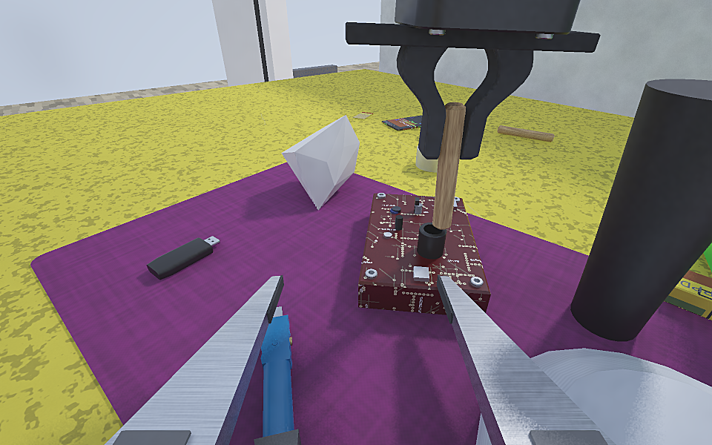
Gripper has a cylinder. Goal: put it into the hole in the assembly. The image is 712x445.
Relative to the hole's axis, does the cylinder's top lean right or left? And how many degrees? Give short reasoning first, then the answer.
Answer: Tip at [441, 226]
50 mm back along its center line: [452, 122]
If it were straight, that would be at [457, 122]
The difference has a component of 4.6 px left
At about 2.54 px/mm, that's 4.6 / 2.54 = 1.8 mm
Its top leans asin(1.8 / 50) = 2° that way, so its tip points right
Answer: Left, 2°
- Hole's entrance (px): [433, 229]
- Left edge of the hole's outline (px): [423, 227]
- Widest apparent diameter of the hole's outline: 19 px
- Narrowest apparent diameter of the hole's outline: 10 px
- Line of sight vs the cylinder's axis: 57°
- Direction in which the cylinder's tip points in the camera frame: [0.04, 0.85, 0.53]
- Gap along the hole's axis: 2.0 mm
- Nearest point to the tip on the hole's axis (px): [433, 225]
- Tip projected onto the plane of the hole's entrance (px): [440, 229]
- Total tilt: 2°
